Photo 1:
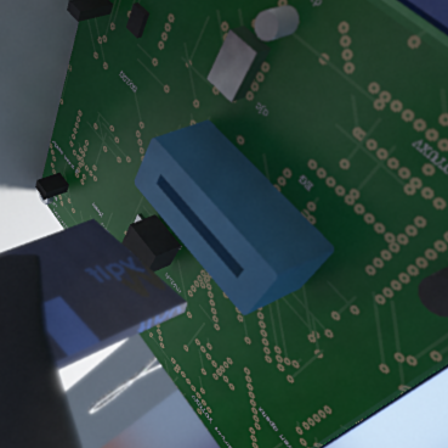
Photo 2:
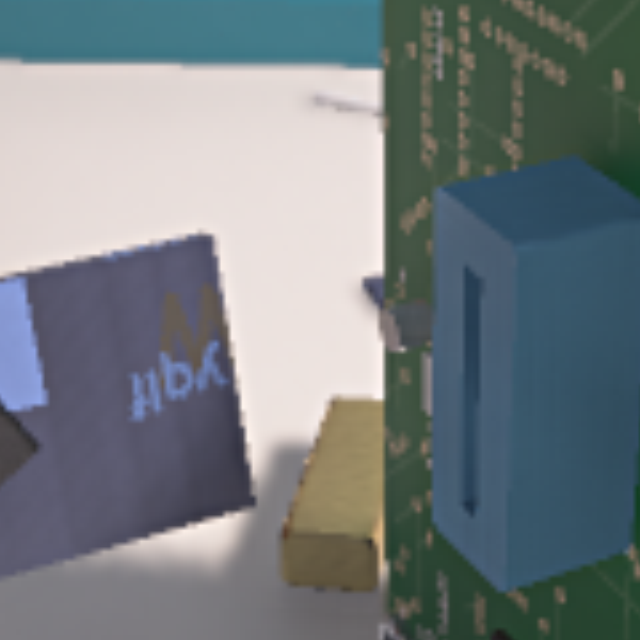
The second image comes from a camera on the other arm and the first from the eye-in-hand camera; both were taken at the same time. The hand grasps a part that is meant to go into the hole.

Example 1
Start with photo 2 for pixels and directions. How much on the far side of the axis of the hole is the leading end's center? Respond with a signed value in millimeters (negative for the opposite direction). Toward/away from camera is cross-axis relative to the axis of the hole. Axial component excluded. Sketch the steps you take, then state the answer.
Photo 2: leading end at [232, 371], hole at [470, 396]
Photo 1: leading end at [136, 261], hole at [197, 223]
Let g be the gap along the axis, d the offset away from photo 2's camera, and s the offset downward in photo 2
s ≈ -7.5 mm
In photo 2 it looks 18.8 mm out along the axis: 0.9 g + 0.44 d + 0.01 s = 18.8
In photo 1 it looks 2.0 mm across the axis (down is positive): -0.87 d - 0.5 s = 2.0
Solving: g = 20.0 mm, d = 2.0 mm
Final answer: 2.0
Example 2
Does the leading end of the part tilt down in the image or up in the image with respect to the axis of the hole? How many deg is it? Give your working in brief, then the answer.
Leading end at [232, 371]
10 mm back along its center line: [119, 400]
If it were straight, that would be at [120, 401]
The difference has a component of 1.6 px up in the image
At about 12.17 px/mm, that's 1.6 / 12.17 = 0.1 mm
Its tail end leans asin(0.1 / 10) = 1° that way, so its leading end points down in the image
Final answer: Down, 1 degree
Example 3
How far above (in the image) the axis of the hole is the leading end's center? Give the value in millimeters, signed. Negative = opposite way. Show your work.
Leading end at [232, 371], hole at [470, 396]
Gap along the axis ≈ 20.0 mm
Pushed straight in, it lands at [438, 317]
Its miss has a component of 84.8 px up in the image
Scale that way ≈ 11.31 px/mm
Offset = 84.8 / 11.31 = 7.5 mm
Final answer: 7.5
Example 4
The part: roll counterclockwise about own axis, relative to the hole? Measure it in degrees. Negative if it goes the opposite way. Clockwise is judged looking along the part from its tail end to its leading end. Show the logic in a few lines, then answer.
Across its leading end, its midline runs from [210, 233] to [252, 503]
Matched to the hole, that would run from [225, 244] to [238, 489]
So it's rolled about 15° counterclockwise
Final answer: 15
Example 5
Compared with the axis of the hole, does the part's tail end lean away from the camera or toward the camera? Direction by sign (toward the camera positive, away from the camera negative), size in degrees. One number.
-1
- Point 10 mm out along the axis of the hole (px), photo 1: [155, 240]
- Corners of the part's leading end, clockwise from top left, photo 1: [94, 218], [188, 301], [185, 311], [93, 227]
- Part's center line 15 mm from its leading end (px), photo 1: [60, 292]
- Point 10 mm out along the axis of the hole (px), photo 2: [369, 425]
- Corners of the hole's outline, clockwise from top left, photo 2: [464, 264], [481, 278], [475, 519], [460, 503]
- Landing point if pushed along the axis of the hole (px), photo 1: [227, 223]
